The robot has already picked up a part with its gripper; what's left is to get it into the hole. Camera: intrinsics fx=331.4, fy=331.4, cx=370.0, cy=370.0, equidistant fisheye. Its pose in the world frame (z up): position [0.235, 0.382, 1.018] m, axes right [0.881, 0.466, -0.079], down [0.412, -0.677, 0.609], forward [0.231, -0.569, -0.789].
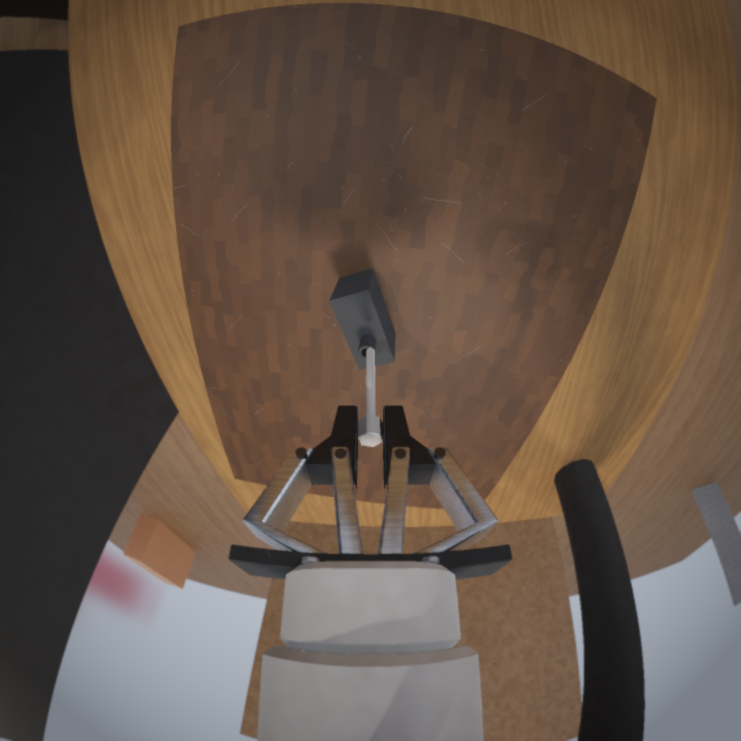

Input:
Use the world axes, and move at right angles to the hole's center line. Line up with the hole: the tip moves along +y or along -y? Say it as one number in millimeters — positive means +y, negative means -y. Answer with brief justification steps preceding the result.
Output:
Move right ≈ -2.0 mm, along [0.94, 0.35, 0.00]
Move to the far side ≈ 6.8 mm, along [0.35, -0.94, 0.00]
y: -2.0 × 0.35 + 6.8 × -0.94 = -7.1 mm
So: -7.1

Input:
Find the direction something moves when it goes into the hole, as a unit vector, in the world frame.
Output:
[0.00, 0.00, -1.00]

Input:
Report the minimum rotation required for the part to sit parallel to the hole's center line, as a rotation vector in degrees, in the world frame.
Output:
[-2, -6, 0]

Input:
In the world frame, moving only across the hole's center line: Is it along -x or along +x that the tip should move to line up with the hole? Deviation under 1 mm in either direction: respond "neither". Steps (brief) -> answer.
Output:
Move right ≈ -2.0 mm, along [0.94, 0.35, 0.00]
Move to the far side ≈ 6.8 mm, along [0.35, -0.94, 0.00]
x: -2.0 × 0.94 + 6.8 × 0.35 = 0.5 mm
So: neither

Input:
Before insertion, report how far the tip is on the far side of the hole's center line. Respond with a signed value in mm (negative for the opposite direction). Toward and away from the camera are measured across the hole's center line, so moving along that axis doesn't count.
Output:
-6.8

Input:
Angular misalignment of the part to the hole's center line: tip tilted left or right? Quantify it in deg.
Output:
Left, 5°
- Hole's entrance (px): [366, 353]
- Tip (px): [370, 348]
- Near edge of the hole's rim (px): [366, 348]
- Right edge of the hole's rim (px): [371, 353]
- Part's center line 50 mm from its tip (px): [370, 416]
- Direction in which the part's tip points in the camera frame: [0.00, -0.68, 0.74]
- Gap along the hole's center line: 4.1 mm
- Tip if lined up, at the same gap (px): [365, 357]
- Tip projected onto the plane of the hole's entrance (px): [371, 344]
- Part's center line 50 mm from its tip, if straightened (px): [361, 409]
